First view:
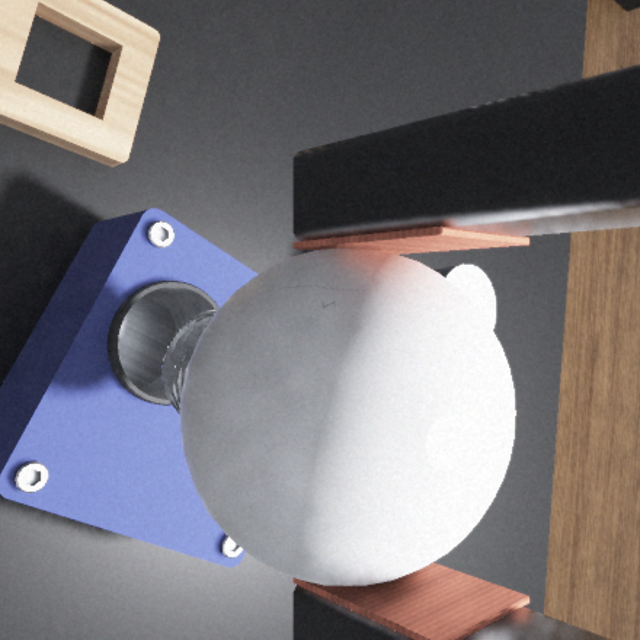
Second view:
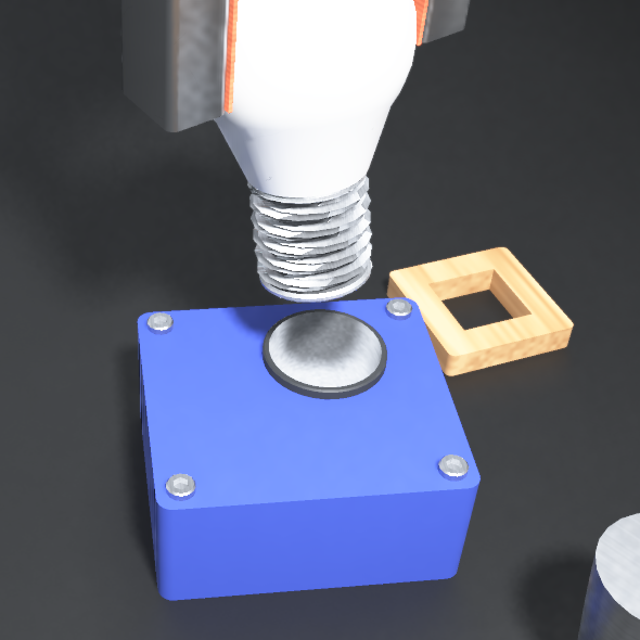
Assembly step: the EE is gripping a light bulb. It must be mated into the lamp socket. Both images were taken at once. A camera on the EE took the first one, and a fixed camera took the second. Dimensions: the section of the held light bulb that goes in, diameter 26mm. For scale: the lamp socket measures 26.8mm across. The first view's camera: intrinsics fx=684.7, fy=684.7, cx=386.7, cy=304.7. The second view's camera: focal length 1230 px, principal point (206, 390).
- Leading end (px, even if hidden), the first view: (221, 368)
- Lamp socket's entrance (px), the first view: (174, 343)
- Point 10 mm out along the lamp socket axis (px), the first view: (194, 344)
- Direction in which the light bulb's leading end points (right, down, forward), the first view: [-0.54, -0.03, 0.84]
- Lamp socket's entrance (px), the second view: (325, 348)
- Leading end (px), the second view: (315, 274)
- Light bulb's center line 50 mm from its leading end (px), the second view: (298, 59)
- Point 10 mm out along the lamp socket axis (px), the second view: (328, 316)
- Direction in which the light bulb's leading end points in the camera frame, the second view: [0.12, 0.80, 0.58]
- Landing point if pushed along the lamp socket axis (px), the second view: (307, 353)
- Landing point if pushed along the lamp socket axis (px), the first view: (170, 362)
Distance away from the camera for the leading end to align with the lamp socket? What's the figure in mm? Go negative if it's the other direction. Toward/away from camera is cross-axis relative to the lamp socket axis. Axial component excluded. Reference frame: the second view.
+2
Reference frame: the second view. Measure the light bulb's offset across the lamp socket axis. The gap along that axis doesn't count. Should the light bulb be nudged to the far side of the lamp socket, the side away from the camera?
Yes
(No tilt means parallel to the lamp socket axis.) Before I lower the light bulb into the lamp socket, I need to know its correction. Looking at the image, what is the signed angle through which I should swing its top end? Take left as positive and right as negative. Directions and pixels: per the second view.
-9°
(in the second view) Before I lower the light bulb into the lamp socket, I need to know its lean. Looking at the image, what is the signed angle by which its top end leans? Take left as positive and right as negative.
9°
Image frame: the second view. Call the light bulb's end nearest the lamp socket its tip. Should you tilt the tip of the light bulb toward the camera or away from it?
away
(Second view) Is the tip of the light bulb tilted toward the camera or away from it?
toward
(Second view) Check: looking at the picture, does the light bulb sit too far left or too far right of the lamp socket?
Too far left
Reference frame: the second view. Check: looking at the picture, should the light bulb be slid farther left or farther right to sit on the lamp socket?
Farther right
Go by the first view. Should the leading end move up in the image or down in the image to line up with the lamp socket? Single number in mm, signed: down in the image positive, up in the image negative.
-5
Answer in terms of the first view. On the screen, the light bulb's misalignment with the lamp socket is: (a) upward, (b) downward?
(b) downward
